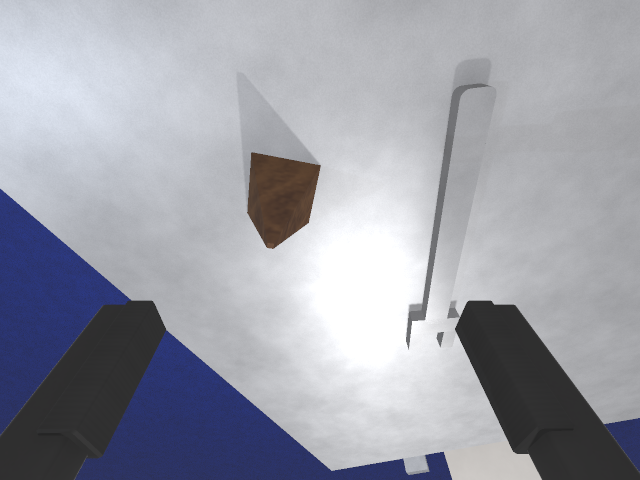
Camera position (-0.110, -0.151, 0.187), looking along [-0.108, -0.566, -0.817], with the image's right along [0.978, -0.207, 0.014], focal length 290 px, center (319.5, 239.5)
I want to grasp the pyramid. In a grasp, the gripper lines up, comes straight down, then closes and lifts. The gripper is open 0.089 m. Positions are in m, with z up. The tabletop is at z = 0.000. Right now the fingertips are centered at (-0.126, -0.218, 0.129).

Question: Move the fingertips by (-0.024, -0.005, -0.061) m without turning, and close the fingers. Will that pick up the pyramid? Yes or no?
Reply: No

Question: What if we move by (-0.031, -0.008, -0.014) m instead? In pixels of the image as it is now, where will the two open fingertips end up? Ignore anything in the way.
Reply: (112, 311) and (356, 311)

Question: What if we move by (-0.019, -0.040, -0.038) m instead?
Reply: (200, 313) and (383, 313)
